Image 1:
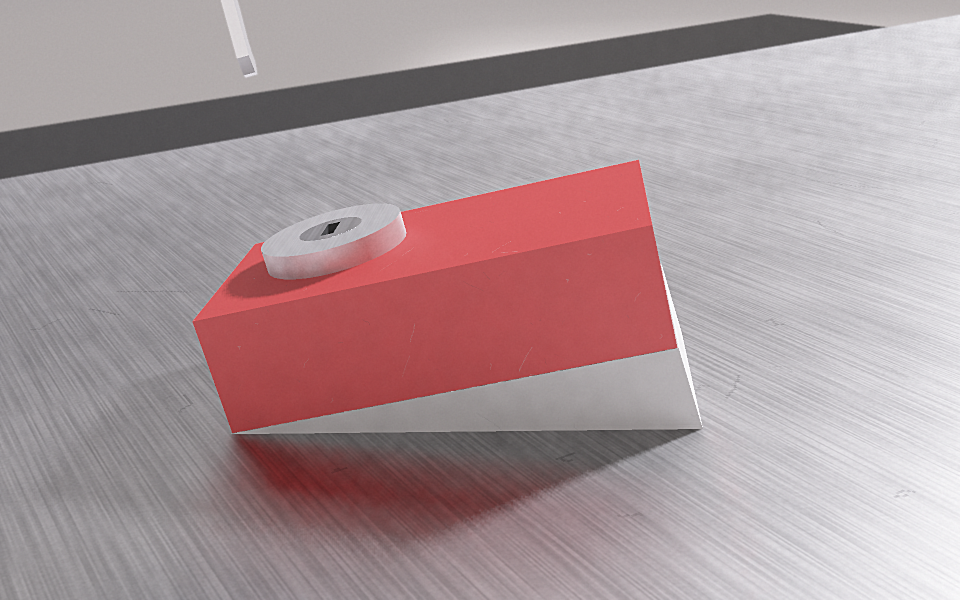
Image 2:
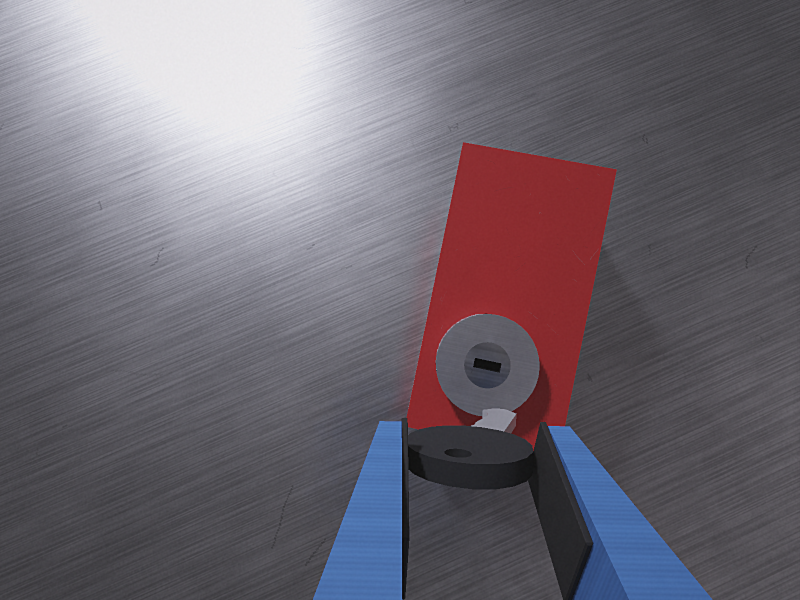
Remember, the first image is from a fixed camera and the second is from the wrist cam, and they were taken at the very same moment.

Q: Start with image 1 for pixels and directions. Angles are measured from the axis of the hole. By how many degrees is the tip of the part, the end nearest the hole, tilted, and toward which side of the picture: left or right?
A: 1.8° to the left

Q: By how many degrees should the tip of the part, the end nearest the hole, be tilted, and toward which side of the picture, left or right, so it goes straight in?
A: 1.8° to the right

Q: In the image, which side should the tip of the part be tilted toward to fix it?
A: Right

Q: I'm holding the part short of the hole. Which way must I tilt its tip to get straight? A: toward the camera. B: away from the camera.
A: B

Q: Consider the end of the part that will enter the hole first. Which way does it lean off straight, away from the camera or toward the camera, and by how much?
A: Toward the camera, 18.5°

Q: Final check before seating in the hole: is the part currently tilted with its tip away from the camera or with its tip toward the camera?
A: It is tilted with its tip 18.5° toward the camera.

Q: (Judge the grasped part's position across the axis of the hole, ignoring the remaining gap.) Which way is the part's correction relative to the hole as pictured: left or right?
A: Right

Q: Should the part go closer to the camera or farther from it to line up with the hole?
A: Closer

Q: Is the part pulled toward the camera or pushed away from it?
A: pushed
